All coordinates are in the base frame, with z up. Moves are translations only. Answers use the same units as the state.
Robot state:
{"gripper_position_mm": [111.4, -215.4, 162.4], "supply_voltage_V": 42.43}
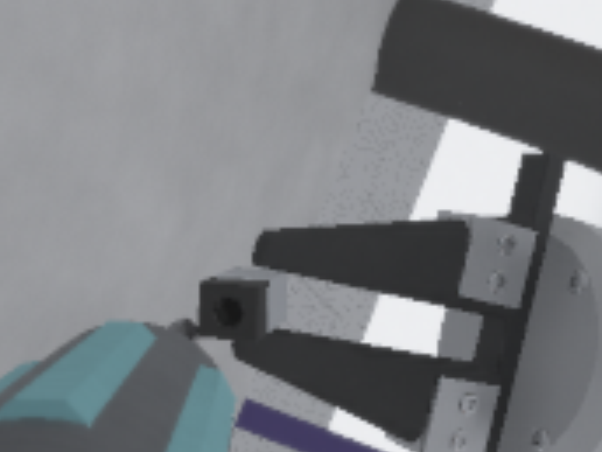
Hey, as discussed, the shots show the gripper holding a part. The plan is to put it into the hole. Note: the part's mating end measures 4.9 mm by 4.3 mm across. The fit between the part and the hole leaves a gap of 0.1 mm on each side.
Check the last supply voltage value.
42.43 V
